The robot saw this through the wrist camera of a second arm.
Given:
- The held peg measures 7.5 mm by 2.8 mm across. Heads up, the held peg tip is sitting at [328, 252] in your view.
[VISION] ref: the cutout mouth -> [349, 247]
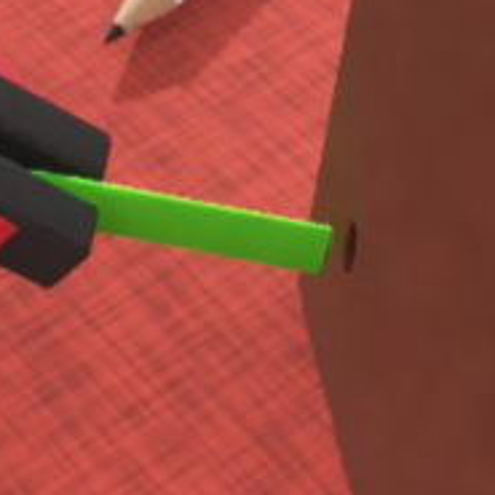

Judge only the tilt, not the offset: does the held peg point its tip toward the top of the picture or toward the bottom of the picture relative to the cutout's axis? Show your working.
Tip at [328, 252]
20 mm back along its center line: [140, 215]
If it were straight, that would be at [138, 269]
The difference has a component of 53.9 px toward the top of the picture
At about 9.63 px/mm, that's 53.9 / 9.63 = 5.6 mm
Its rear end leans asin(5.6 / 20) = 16° that way, so its tip points toward the bottom of the picture
Answer: Down

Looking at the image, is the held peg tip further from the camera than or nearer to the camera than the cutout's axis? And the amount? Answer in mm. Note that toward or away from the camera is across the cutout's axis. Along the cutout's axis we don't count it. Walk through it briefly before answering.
Tip at [328, 252], cutout at [349, 247]
Gap along the axis ≈ 2.6 mm
Pushed straight in, it lands at [353, 249]
Its miss has a component of 3.7 px nearer to the camera
Scale that way ≈ 2.46 px/mm
Offset = 3.7 / 2.46 = 1.5 mm
Answer: Nearer, 1.5 mm

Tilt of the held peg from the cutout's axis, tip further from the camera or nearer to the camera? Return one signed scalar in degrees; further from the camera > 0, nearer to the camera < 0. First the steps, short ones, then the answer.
If it were straight, the held peg would be seen about 76° from end-on
It's seen about 86° from end-on
Its rear end leans 86 - 76 = 10° further from the camera, so its tip points nearer to the camera
Answer: -10
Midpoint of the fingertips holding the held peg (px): [81, 211]
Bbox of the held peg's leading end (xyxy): [323, 232, 334, 271]
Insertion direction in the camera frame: [0.99, -0.09, 0.10]
